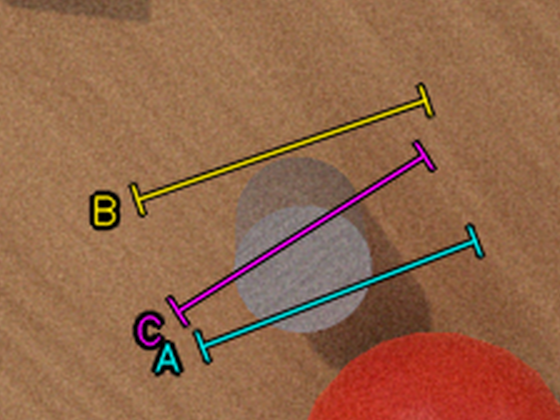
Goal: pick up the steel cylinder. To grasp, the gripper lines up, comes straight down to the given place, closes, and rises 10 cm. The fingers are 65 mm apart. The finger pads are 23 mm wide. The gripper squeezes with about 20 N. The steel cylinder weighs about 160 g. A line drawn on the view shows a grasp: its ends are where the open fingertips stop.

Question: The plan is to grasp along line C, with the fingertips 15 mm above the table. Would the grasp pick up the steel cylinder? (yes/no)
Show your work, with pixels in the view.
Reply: Open fingertips: (178, 311) and (424, 155)
Way in: clear.
The fingers overlap it by 15 mm from their tips.
Width at the pads: 28 mm
Once gripped, the pads press on it head-on.
Weight: about 160 g
Center of mass: (300, 242), 2 mm horizontally from the middle of where it's gripped
The pads can hold that.
Answer: yes
